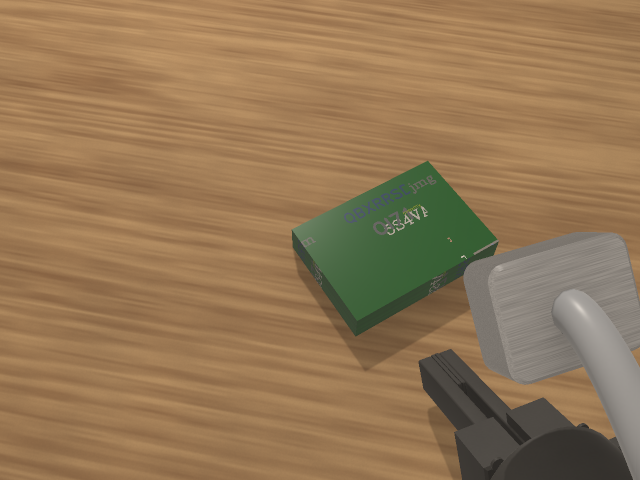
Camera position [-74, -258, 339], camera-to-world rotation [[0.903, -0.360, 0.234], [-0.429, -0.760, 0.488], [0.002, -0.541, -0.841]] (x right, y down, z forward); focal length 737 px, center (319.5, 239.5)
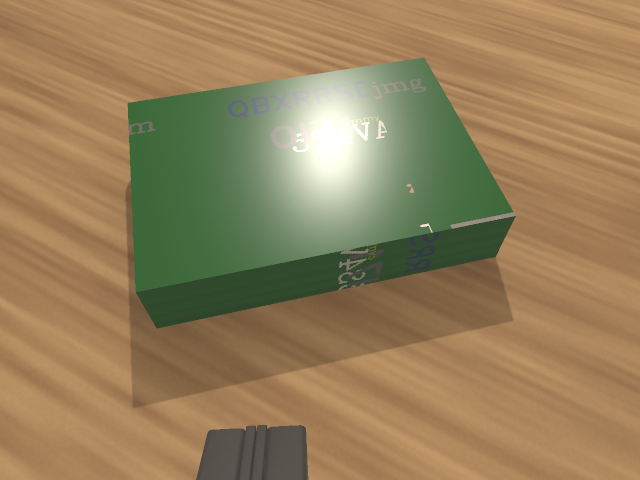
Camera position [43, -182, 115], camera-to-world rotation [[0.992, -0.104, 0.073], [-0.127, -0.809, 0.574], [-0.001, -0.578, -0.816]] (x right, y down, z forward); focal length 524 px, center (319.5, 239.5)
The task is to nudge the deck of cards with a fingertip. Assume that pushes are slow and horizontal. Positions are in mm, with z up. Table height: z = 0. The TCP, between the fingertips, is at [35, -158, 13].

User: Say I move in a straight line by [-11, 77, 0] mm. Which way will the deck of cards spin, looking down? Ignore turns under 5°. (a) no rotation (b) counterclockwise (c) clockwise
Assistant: c

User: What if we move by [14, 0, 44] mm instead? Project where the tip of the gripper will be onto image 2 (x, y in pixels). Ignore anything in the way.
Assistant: [340, 357]

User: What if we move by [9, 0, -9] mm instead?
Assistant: [309, 466]
